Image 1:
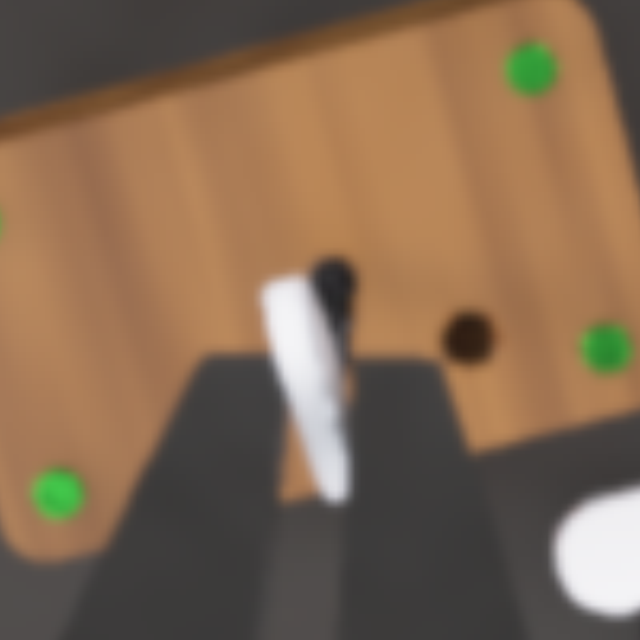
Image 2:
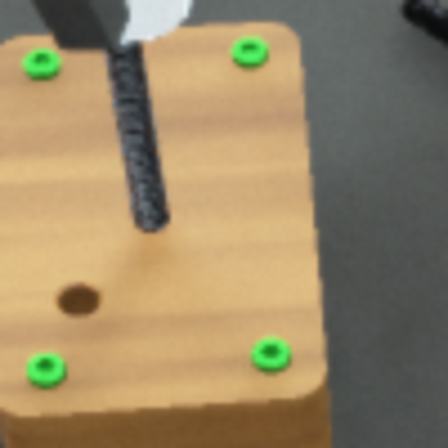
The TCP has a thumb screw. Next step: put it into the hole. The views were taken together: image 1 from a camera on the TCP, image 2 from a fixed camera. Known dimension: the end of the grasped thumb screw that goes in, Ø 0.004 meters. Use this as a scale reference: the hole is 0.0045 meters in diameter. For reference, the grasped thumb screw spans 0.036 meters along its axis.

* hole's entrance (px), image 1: [469, 340]
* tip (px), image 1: [333, 278]
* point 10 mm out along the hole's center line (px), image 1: [472, 371]
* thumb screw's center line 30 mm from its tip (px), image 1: [318, 384]
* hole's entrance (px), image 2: [78, 299]
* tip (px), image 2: [152, 221]
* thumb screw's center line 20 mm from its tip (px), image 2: [128, 78]
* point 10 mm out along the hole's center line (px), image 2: [67, 230]
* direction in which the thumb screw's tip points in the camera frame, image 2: [0.00, 0.58, 0.81]
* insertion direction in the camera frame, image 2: [-0.03, 0.58, 0.81]
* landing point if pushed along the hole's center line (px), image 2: [153, 232]
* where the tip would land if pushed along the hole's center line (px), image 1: [333, 273]
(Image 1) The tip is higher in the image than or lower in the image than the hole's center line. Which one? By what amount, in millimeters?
higher, 5.2 mm
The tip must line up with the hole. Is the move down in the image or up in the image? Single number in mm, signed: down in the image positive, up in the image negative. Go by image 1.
5.2
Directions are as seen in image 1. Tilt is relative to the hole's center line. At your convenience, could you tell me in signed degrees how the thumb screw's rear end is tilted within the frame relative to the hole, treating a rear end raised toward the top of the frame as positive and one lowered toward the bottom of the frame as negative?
-2°
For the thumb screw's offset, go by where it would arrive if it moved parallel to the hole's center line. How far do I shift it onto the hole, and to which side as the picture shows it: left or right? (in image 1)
10.7 mm to the right
